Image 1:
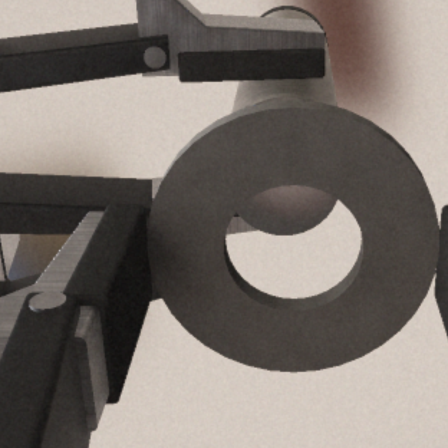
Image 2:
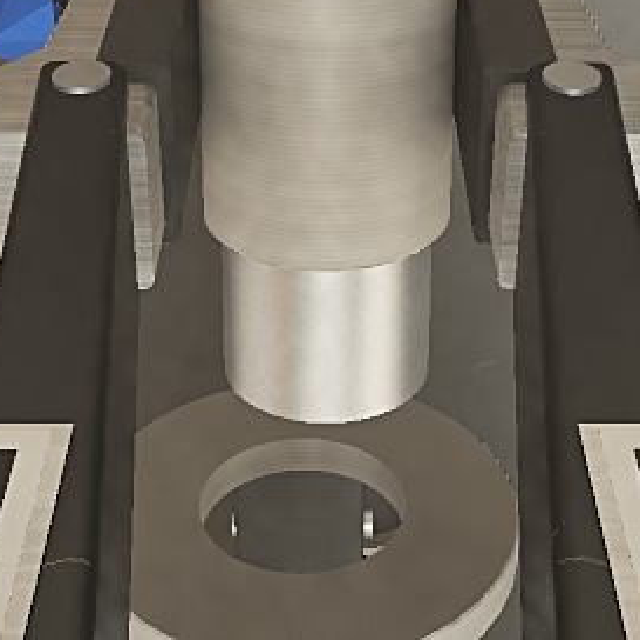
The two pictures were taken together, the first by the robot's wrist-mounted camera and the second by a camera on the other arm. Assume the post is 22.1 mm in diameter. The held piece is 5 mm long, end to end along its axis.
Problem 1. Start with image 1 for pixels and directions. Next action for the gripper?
Move the held piece 2.0 mm to the left and 2.7 mm nearer to the camera. Then guide it straight on.
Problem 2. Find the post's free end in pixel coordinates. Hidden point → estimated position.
[283, 183]
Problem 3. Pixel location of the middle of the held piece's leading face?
[293, 239]
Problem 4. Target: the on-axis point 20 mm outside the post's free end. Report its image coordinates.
[282, 226]
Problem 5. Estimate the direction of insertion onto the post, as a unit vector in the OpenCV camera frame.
[-0.02, -0.46, 0.89]
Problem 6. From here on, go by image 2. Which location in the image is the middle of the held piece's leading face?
[302, 501]
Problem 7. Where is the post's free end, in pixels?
[326, 362]
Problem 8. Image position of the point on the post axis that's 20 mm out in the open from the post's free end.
[326, 516]
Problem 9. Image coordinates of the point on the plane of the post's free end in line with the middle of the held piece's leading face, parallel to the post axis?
[301, 352]
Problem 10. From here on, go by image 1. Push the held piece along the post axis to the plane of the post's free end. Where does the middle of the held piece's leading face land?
[293, 196]
